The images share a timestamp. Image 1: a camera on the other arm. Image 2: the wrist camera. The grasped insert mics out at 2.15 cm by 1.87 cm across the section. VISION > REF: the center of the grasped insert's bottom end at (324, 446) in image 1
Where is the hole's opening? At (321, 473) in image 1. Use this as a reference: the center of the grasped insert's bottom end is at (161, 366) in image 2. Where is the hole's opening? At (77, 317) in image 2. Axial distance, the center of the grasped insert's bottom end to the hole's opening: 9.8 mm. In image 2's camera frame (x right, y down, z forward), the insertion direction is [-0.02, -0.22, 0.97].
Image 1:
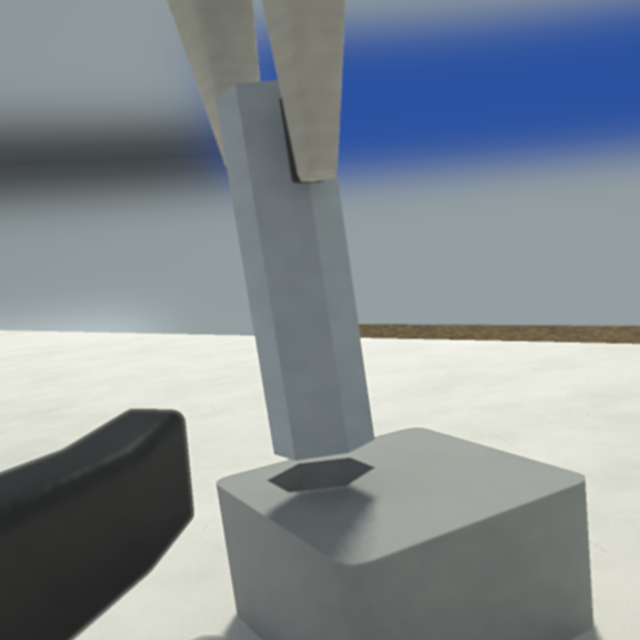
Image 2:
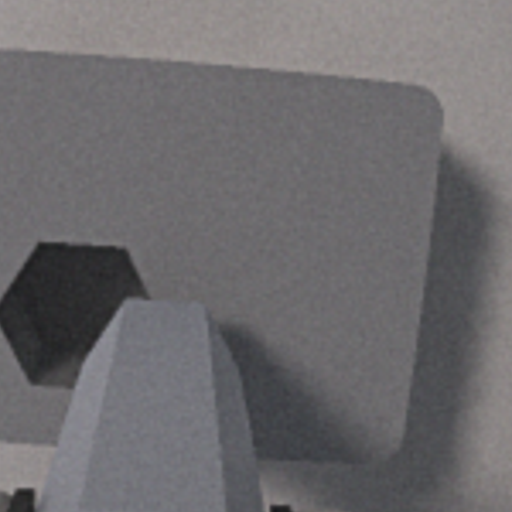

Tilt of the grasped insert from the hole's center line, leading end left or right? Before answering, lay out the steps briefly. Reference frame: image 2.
Leading end at (161, 366)
30 mm back along its center line: (157, 439)
If it were straight, that would be at (173, 441)
The difference has a component of 16.5 px left
At about 8.94 px/mm, that's 16.5 / 8.94 = 1.8 mm
Its rear end leans asin(1.8 / 30) = 3° that way, so its leading end points right
=> Right

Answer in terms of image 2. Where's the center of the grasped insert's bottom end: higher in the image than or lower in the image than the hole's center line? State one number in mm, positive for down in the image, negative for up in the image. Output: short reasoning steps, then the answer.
Leading end at (161, 366), hole at (77, 317)
Gap along the axis ≈ 9.8 mm
Pushed straight in, it lands at (158, 348)
Its miss has a component of 31.3 px down in the image
Scale that way ≈ 6.65 px/mm
Offset = 31.3 / 6.65 = 4.7 mm
=> 4.7
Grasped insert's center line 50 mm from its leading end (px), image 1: (288, 209)
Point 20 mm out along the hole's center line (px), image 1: (310, 389)
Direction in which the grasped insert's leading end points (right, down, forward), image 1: [0.12, 0.98, 0.15]
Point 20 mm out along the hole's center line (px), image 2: (72, 354)
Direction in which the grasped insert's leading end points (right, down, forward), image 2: [0.04, -0.22, 0.98]
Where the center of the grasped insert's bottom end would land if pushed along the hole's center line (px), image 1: (330, 490)

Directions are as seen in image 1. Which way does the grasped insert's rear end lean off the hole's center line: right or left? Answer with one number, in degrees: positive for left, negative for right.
1

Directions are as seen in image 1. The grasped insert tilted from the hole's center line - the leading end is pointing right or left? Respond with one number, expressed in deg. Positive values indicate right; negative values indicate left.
1
